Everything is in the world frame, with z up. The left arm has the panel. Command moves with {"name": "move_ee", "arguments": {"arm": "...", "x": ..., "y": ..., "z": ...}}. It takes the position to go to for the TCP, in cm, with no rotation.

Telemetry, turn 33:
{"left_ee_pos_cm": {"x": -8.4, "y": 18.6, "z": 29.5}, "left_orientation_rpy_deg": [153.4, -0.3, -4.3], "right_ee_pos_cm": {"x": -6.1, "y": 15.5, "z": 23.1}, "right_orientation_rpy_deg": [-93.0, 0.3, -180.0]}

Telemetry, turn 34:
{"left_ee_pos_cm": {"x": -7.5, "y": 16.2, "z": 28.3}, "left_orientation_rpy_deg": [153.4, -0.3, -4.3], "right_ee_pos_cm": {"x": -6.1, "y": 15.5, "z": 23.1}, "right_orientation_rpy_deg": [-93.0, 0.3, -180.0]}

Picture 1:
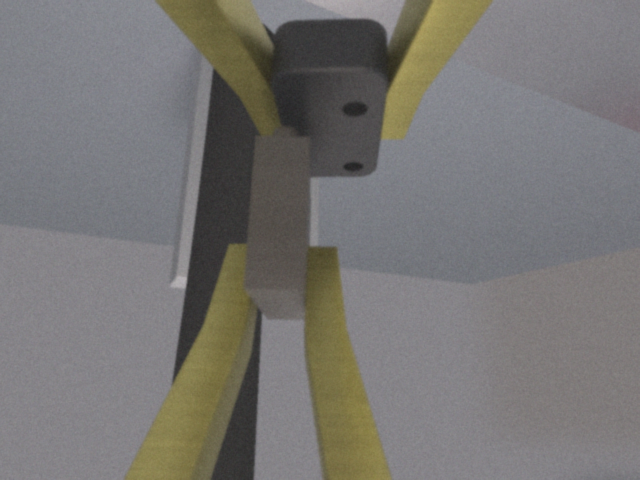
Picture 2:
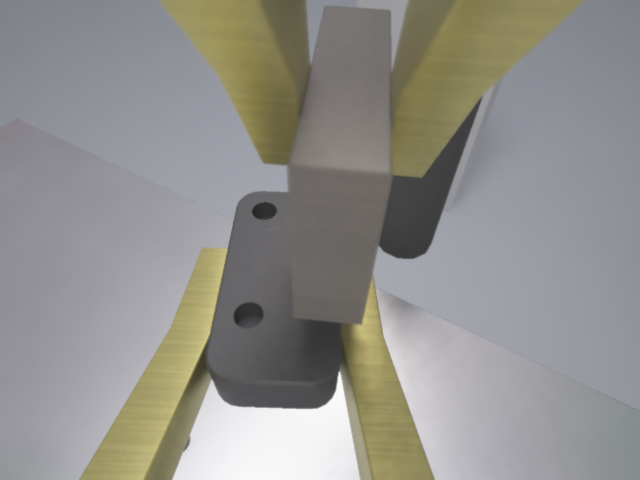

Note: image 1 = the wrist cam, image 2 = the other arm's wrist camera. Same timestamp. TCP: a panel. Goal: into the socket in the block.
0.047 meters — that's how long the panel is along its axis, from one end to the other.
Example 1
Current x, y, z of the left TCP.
{"x": -7.5, "y": 16.2, "z": 28.3}

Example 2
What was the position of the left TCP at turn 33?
{"x": -8.4, "y": 18.6, "z": 29.5}

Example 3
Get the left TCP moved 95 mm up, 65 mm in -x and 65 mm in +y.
{"name": "move_ee", "arguments": {"arm": "left", "x": -14.0, "y": 22.7, "z": 37.8}}

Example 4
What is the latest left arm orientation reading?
[153.4, -0.3, -4.3]
